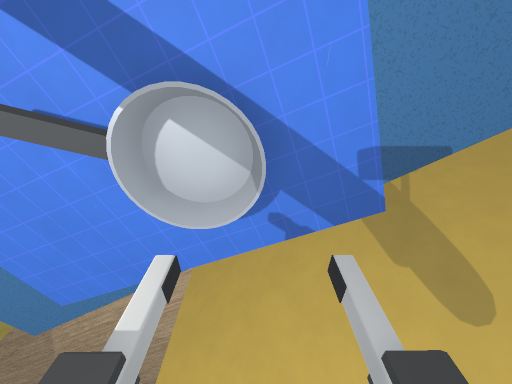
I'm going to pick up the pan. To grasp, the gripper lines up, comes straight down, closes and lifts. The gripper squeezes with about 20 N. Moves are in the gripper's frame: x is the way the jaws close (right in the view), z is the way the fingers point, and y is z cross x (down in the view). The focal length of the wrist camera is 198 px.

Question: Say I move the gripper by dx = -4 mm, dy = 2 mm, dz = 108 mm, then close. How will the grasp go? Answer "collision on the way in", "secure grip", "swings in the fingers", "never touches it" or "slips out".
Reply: swings in the fingers
